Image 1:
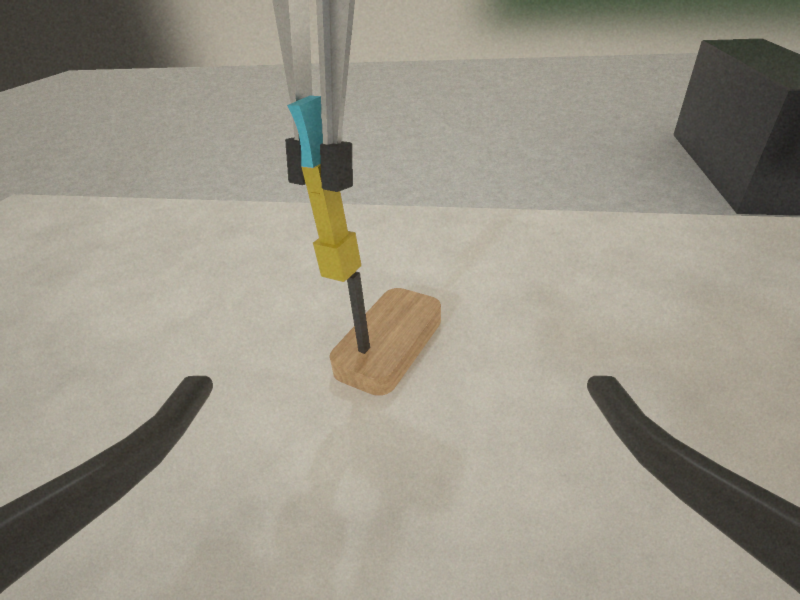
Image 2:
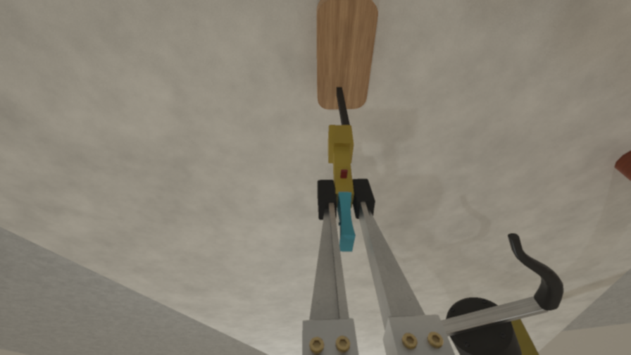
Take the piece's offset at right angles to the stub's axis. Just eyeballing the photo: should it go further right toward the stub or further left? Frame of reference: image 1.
It should go further right.

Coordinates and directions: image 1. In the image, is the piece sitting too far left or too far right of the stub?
Left

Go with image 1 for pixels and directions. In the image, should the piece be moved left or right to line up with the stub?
Right

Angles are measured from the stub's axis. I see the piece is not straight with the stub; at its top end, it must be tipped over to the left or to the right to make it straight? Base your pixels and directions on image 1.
It must be tipped to the right.

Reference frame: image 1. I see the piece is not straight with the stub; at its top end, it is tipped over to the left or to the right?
It is tipped to the left.

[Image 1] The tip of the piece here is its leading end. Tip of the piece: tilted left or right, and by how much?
Right by 2°

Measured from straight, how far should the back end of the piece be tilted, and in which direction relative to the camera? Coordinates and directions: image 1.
2°, toward the camera
